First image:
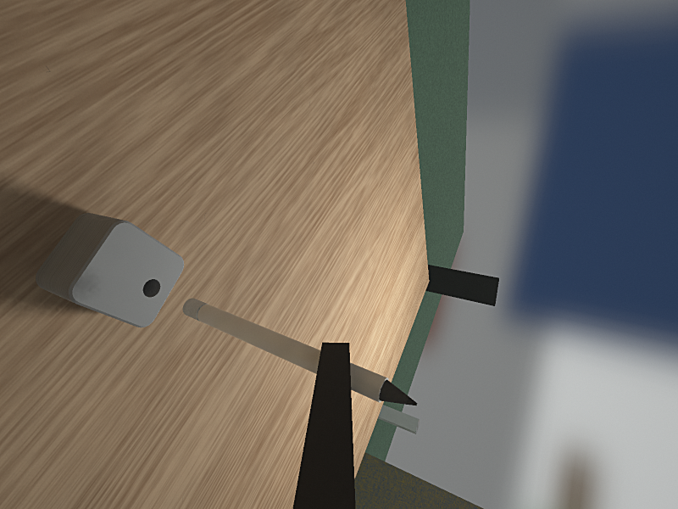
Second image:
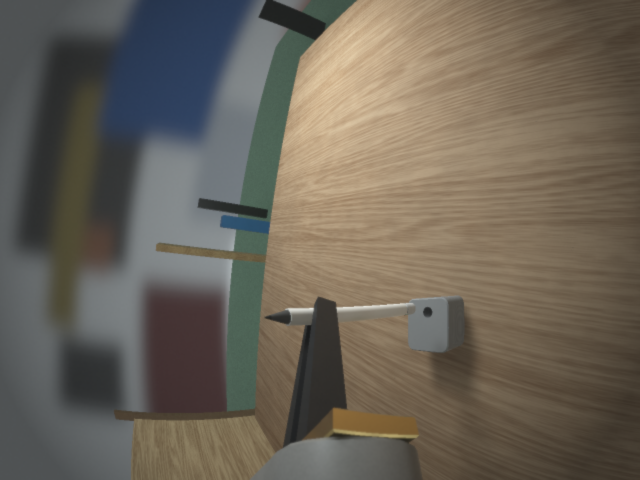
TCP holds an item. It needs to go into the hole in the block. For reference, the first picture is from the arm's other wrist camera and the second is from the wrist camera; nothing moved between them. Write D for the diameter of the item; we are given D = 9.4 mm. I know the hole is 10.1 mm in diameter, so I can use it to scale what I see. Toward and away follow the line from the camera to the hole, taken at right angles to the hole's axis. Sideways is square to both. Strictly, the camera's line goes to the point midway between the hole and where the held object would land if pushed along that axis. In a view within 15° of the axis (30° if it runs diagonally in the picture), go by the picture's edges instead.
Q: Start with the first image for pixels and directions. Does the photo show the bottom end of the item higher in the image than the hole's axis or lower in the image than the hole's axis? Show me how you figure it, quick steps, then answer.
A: Leading end at [189, 306], hole at [151, 288]
Gap along the axis ≈ 26.0 mm
Pushed straight in, it lands at [157, 294]
Its miss has a component of 4.5 px down in the image
Scale that way ≈ 1.89 px/mm
Offset = 4.5 / 1.89 = 2.4 mm
=> lower

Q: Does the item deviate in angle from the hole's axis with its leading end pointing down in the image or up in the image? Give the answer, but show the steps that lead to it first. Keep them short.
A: Leading end at [189, 306]
50 mm back along its center line: [261, 337]
If it were straight, that would be at [263, 332]
The difference has a component of 5.2 px down in the image
At about 2.28 px/mm, that's 5.2 / 2.28 = 2.3 mm
Its rear end leans asin(2.3 / 50) = 3° that way, so its leading end points up in the image
=> up

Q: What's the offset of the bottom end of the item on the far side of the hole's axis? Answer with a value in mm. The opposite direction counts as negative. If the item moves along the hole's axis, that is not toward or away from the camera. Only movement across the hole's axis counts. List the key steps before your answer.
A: The first image: leading end at [189, 306], hole at [151, 288]
The second image: leading end at [411, 308], hole at [427, 312]
Let g be the gap along the axis, d the offset away from the first image's camera, and s the offset downward in the first image
s ≈ 2.4 mm
In the first image it looks 19.8 mm out along the axis: 0.6 g + 0.8 d - 0.01 s = 19.8
In the second image it looks -5.2 mm across the axis (down is positive): -1.0 d + 0.01 s = -5.2
Solving: g = 26.1 mm, d = 5.2 mm
=> 5.2
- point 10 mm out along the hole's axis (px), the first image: [163, 292]
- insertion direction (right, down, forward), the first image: [-0.87, -0.18, 0.46]
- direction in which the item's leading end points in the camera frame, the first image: [-0.85, -0.22, 0.47]
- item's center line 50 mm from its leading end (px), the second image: [368, 312]
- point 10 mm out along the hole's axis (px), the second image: [421, 313]
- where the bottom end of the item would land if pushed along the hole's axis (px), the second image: [429, 306]

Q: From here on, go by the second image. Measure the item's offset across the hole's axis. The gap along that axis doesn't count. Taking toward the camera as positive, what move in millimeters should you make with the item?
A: -2.3 mm

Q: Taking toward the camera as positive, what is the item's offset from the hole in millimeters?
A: 2.3 mm
